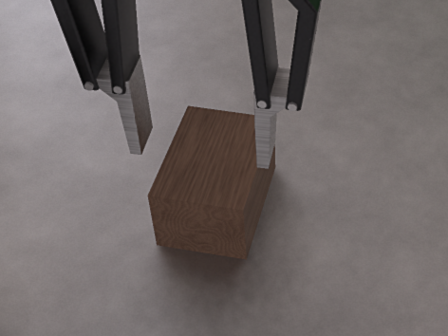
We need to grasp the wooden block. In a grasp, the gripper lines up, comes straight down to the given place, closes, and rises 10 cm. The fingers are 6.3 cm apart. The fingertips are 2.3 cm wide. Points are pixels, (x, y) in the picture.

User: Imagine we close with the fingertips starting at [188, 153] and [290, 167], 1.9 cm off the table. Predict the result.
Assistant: A finger hits the wooden block on the way in.
